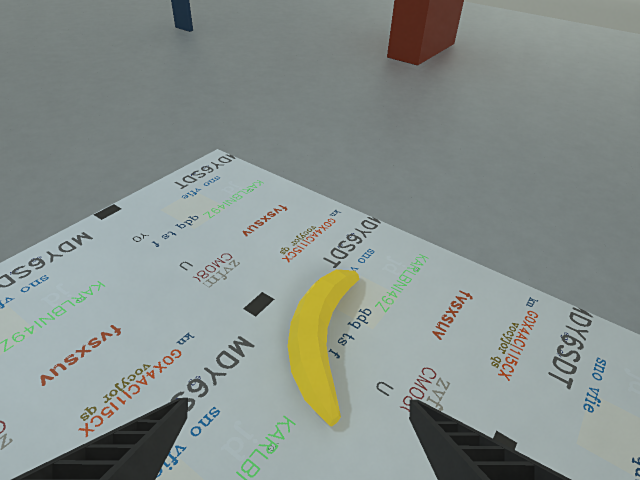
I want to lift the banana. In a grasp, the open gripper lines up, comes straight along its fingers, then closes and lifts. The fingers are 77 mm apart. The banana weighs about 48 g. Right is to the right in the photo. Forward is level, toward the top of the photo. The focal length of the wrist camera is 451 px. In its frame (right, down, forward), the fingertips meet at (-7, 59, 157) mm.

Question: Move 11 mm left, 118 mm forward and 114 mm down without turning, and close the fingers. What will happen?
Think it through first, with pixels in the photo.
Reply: Open fingertips: (233, 335) and (342, 337)
Their height above the table: 10 mm
Way in: clear.
The fingers overlap it by 24 mm from their tips.
Width at the pads: 28 mm
Once gripped, the pads press on it about 5° from head-on.
Weight: about 48 g
Center of mass: (318, 327)
The pads can hold that.
Answer: It's held firmly, and lifts cleanly.
